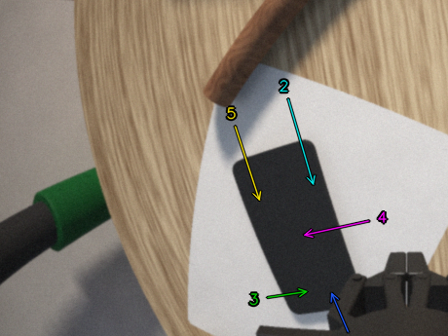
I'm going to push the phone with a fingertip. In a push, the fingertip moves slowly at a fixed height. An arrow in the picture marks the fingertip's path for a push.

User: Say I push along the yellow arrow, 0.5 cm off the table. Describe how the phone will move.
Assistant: It slides, and turns counterclockwise by about 5° (seen from above).
